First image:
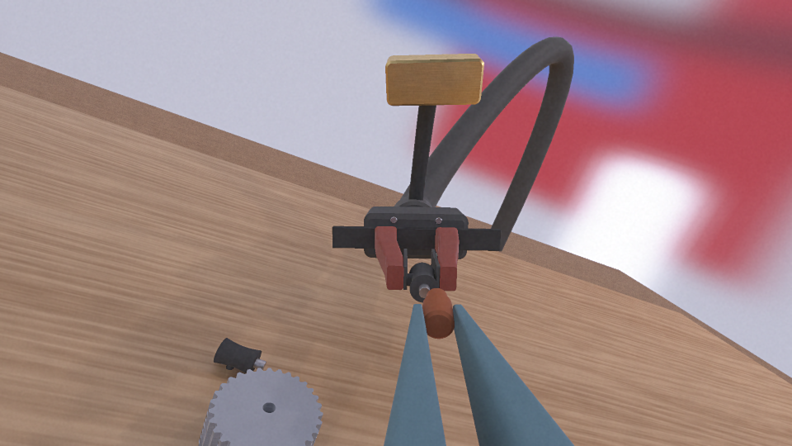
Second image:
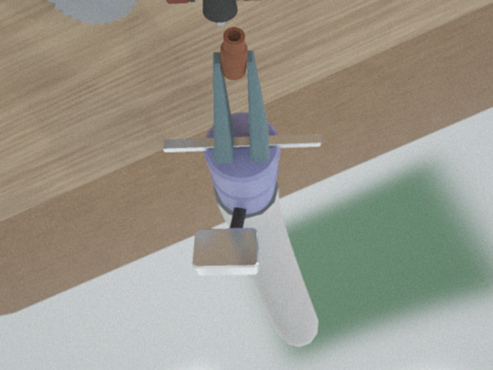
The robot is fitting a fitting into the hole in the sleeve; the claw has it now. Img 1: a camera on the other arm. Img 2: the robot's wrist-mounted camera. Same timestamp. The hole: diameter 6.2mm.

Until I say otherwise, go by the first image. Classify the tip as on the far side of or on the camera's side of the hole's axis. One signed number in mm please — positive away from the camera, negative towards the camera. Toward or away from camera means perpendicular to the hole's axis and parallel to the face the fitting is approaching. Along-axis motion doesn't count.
0.7
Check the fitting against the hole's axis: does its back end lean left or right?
left
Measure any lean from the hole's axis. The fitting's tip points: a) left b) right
b
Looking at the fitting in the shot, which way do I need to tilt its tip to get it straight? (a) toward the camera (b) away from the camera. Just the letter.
b
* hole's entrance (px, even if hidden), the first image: (436, 297)
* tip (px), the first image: (424, 292)
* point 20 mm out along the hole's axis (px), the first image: (435, 279)
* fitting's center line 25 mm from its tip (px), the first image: (422, 275)
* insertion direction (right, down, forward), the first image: [-0.08, 0.26, -0.96]
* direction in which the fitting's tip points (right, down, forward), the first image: [-0.02, 0.18, -0.98]
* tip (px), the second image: (221, 21)
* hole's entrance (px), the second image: (234, 35)
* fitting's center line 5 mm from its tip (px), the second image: (220, 10)
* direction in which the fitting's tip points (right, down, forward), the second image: [0.02, 0.39, 0.92]
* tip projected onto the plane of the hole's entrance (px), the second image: (221, 33)
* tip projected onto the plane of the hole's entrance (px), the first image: (424, 299)
